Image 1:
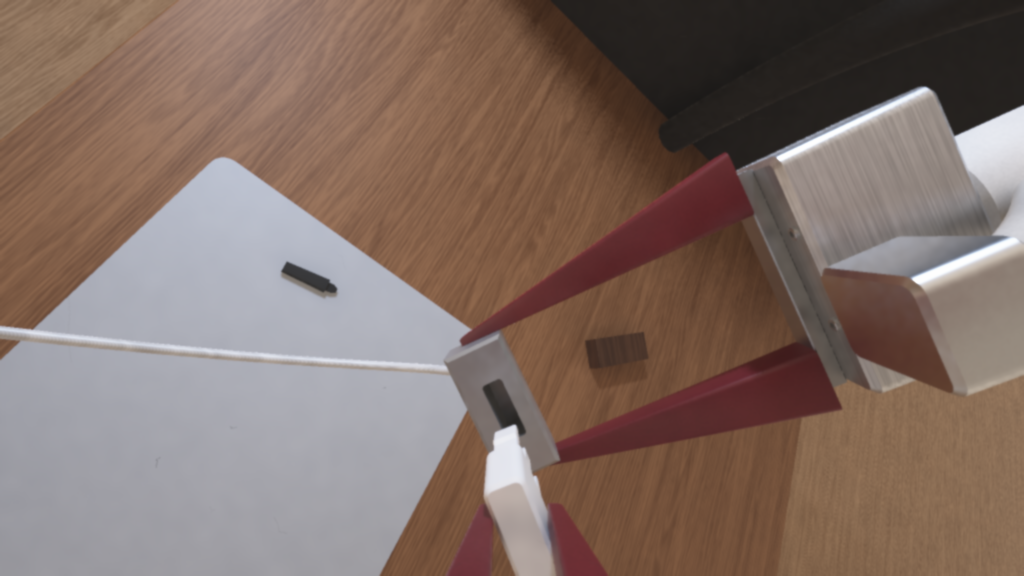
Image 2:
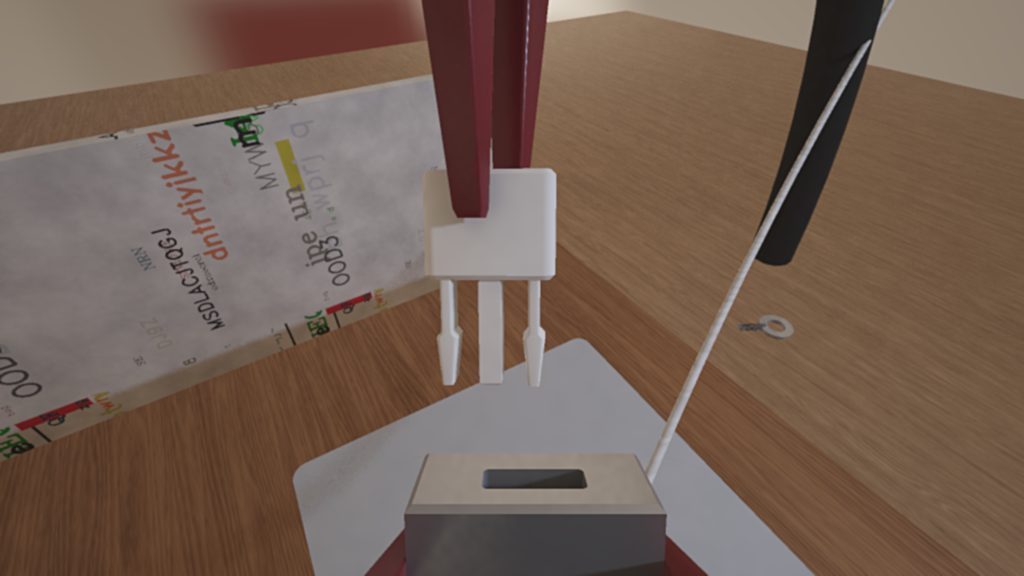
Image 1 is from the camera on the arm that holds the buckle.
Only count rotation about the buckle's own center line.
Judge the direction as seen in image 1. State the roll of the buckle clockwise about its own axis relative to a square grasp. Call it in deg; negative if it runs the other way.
-22.0
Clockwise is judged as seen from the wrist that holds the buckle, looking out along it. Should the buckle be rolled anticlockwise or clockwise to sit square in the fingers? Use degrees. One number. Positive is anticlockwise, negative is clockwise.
-22.0
